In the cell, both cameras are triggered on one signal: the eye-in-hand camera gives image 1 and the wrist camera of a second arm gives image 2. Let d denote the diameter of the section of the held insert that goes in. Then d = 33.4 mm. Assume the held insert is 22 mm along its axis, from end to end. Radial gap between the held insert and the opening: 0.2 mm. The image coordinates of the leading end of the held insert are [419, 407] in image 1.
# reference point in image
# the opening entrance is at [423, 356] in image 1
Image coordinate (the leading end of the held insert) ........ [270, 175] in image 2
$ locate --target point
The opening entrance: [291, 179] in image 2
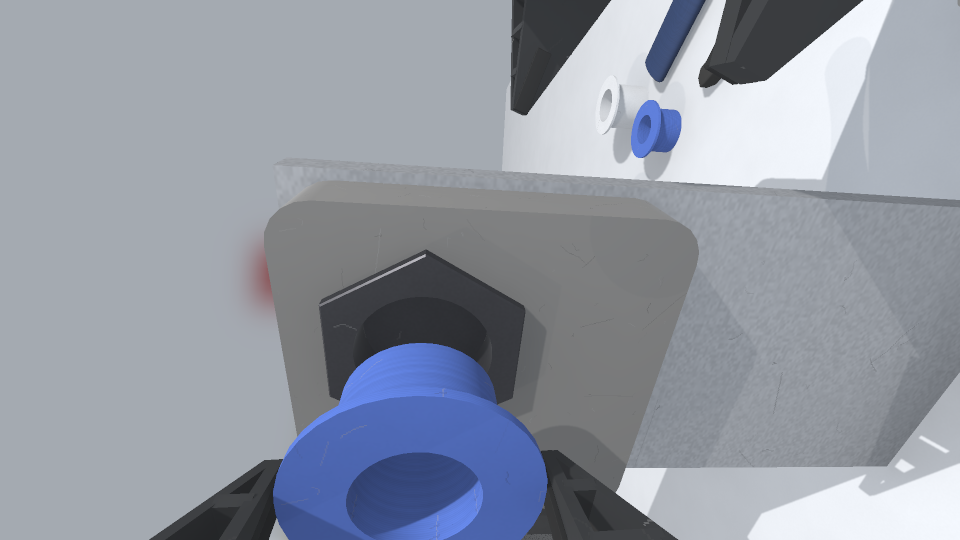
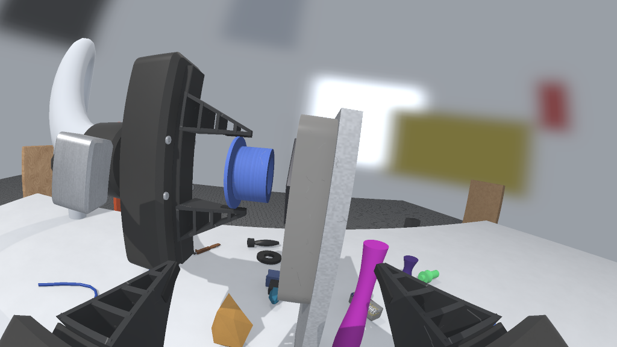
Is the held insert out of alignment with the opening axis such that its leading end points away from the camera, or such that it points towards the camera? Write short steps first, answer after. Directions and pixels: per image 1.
Leading end at [419, 407]
20 mm back along its center line: [416, 490]
If it were straight, that would be at [412, 493]
The difference has a component of 3.9 px towards the camera
At about 3.77 px/mm, that's 3.9 / 3.77 = 1.0 mm
Its back end leans asin(1.0 / 20) = 3° that way, so its leading end points away from the camera
=> away

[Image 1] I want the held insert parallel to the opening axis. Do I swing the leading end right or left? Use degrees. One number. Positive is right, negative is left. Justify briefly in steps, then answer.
Leading end at [419, 407]
20 mm back along its center line: [416, 490]
If it were straight, that would be at [412, 493]
The difference has a component of 3.9 px right
At about 5.82 px/mm, that's 3.9 / 5.82 = 0.7 mm
Its back end leans asin(0.7 / 20) = 2° that way, so its leading end points left
=> +2

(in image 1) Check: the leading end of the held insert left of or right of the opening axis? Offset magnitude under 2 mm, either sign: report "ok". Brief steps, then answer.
Leading end at [419, 407], opening at [423, 356]
Gap along the axis ≈ 13.2 mm
Pushed straight in, it lands at [423, 367]
Its miss has a component of 1.0 px right
Scale that way ≈ 4.1 px/mm
Offset = 1.0 / 4.1 = 0.2 mm
=> ok
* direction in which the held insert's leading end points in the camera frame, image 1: [-0.11, -0.40, 0.91]
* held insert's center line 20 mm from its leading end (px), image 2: [239, 172]
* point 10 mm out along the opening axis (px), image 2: [274, 177]
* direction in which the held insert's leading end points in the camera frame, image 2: [0.99, 0.10, 0.04]
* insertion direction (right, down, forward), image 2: [0.99, 0.14, 0.00]
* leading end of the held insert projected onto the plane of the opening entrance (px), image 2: [291, 178]
